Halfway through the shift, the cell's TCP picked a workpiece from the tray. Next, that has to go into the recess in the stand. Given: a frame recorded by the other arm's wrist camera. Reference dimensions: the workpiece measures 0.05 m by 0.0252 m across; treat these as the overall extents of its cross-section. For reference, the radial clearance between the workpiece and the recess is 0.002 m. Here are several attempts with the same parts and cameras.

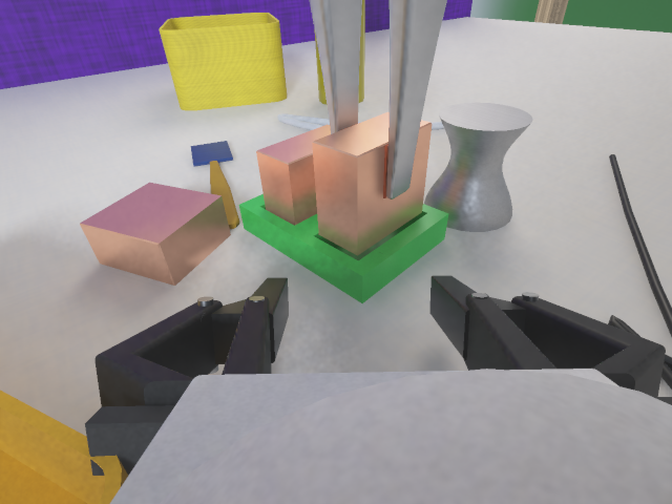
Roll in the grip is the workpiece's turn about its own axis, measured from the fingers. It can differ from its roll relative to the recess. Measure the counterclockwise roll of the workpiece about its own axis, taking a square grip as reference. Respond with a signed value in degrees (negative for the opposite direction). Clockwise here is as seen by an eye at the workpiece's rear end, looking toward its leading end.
0
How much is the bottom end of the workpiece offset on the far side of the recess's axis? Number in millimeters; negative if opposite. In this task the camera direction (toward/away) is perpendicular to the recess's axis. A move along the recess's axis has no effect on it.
0.0
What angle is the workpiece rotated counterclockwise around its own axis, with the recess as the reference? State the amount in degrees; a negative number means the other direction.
0
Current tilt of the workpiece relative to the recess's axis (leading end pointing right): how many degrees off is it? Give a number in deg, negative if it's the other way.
0
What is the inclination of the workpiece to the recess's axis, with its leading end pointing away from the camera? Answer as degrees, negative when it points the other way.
0
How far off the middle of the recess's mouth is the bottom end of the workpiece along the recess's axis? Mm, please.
0.2 mm

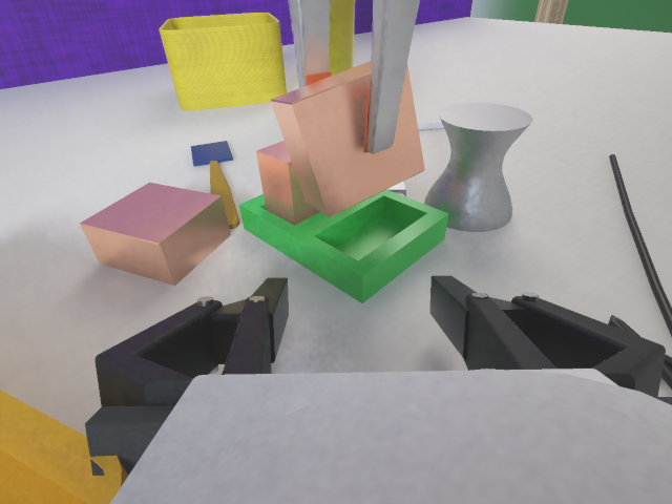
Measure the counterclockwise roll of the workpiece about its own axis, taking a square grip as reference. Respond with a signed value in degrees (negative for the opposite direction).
-17
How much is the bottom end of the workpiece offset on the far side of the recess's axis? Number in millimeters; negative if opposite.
-5.3
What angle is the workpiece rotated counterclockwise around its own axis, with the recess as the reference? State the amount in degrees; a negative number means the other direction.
-18
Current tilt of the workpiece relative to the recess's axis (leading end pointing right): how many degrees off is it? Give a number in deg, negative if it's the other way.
14
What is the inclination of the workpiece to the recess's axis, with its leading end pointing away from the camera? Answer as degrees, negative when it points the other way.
-3
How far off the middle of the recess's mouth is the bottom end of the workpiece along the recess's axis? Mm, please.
23.5 mm

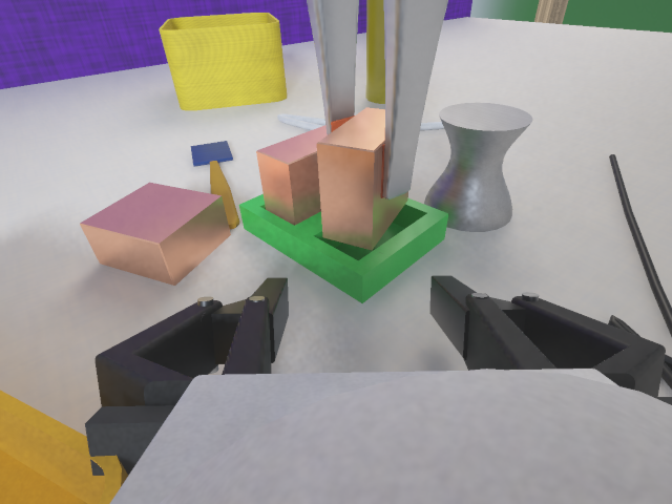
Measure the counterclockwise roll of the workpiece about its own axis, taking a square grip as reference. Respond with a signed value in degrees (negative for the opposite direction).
28
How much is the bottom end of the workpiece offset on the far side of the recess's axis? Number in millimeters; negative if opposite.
3.6
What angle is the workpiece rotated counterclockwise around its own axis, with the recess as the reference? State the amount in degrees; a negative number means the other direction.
17
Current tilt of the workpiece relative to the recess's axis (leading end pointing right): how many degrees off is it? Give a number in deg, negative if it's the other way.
0
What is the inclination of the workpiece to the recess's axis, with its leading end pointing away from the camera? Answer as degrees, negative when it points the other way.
0
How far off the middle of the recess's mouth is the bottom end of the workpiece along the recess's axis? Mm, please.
1.1 mm

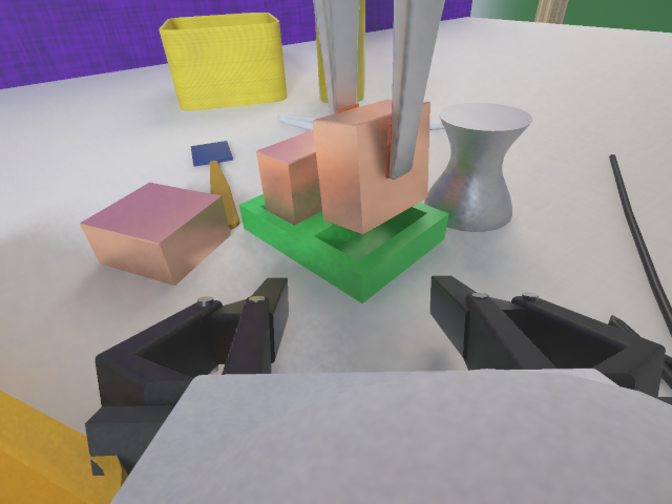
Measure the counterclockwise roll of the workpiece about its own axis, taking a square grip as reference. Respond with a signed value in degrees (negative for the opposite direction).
0
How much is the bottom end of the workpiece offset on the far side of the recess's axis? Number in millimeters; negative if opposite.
2.7
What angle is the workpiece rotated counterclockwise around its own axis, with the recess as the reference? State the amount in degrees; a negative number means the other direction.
0
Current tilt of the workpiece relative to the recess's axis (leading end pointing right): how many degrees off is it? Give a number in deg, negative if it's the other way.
4
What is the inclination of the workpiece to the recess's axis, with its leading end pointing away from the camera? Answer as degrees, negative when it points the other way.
-7
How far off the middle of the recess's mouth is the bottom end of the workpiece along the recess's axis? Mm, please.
7.0 mm

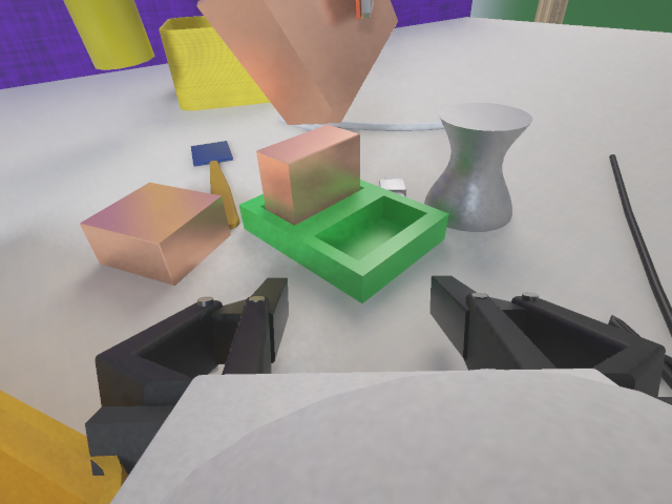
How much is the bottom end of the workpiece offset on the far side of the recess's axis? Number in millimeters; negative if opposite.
-10.3
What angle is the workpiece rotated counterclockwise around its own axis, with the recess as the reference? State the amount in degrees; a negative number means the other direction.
10
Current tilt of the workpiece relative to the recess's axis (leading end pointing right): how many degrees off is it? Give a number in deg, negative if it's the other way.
25
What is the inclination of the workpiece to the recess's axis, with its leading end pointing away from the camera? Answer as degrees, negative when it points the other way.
20
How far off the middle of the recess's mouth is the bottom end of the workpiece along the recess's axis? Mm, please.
72.5 mm

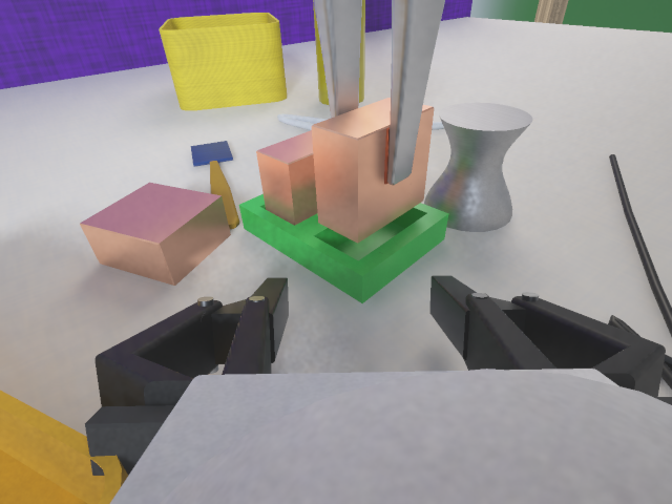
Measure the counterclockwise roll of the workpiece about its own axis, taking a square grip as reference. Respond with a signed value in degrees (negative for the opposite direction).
0
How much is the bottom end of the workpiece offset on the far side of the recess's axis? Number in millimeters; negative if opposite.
0.0
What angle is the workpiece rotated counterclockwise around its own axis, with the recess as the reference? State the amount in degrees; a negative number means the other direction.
0
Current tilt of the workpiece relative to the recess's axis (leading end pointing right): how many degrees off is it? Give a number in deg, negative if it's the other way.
0
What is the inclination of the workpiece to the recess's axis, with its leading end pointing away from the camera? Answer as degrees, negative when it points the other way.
0
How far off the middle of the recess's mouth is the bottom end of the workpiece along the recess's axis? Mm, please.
6.9 mm

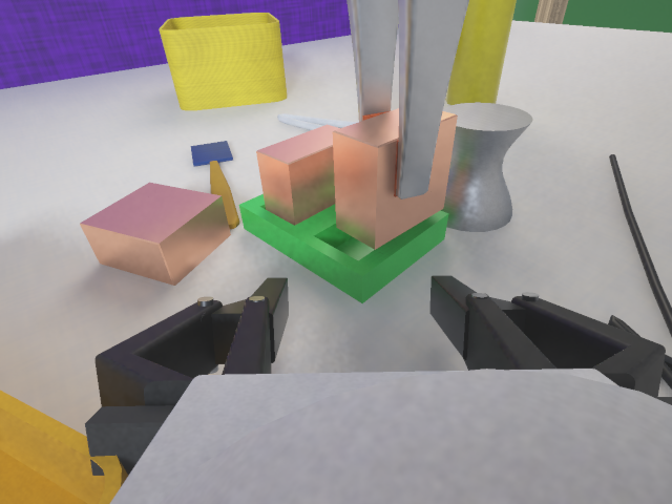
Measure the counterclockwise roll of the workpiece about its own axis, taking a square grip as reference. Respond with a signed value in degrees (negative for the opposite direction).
22
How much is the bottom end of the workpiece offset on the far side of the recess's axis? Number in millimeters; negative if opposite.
-1.3
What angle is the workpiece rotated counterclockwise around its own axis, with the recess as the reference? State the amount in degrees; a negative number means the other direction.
-4
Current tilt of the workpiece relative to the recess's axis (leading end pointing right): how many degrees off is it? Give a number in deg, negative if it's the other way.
0
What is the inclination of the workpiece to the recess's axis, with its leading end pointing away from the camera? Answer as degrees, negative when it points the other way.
0
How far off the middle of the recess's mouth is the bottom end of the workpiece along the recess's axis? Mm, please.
4.4 mm
